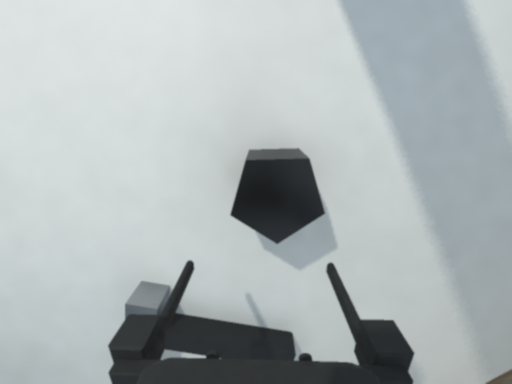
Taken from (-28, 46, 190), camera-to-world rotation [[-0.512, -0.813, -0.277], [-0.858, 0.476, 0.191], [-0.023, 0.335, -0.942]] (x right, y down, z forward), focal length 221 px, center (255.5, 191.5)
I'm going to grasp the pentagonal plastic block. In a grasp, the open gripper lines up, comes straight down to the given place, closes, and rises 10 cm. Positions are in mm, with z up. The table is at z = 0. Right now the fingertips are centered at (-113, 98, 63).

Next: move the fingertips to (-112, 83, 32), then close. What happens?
It slips out as the fingers close.
